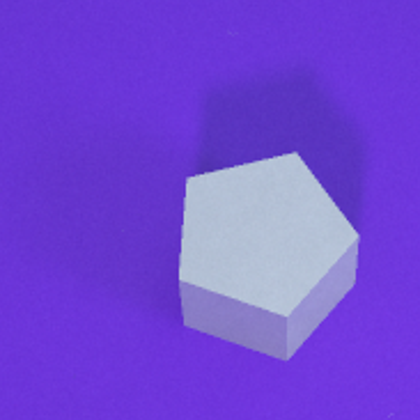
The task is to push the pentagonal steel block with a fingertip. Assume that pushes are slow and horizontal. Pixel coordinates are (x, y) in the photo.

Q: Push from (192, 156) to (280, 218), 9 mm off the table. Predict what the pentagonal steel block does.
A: It slides, and turns clockwise by about 20° (seen from above).
